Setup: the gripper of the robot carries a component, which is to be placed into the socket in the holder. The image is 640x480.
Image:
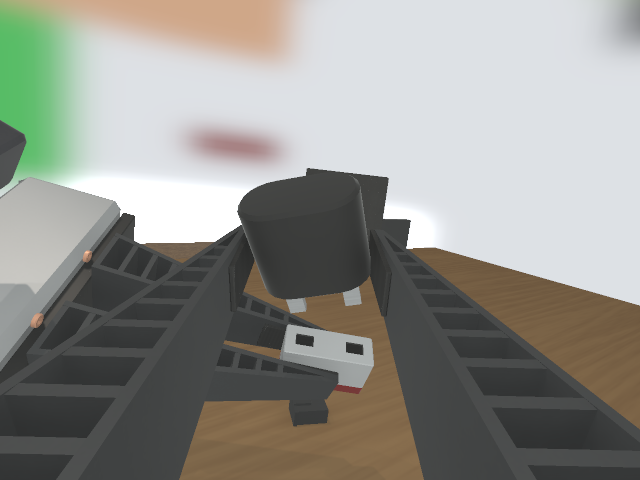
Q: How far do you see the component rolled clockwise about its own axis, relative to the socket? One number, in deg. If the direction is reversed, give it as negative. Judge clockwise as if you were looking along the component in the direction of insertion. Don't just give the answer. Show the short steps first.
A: Across its tip, its midline runs from (291, 310) to (361, 301)
Matched to the socket, that would run from (291, 309) to (361, 302)
So it's rolled about 2° anticlockwise
Answer: -2
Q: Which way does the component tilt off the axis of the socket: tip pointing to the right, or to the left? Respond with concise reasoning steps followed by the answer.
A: Tip at (325, 305)
50 mm back along its center line: (298, 197)
If it were straight, that would be at (360, 201)
The difference has a component of 60.0 px to the left
At about 3.12 px/mm, that's 60.0 / 3.12 = 19.2 mm
Its tail end leans asin(19.2 / 50) = 23° that way, so its tip points to the right
Answer: right
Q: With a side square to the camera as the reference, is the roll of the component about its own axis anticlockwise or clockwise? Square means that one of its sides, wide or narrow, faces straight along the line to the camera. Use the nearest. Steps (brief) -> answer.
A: Across its tip, its midline runs from (291, 310) to (361, 301)
Square to the camera, that would run from (291, 314) to (360, 296)
So it's rolled about 10° clockwise
Answer: clockwise
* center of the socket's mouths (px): (329, 344)
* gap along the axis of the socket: 21.4 mm
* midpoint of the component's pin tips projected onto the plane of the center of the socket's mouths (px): (315, 338)
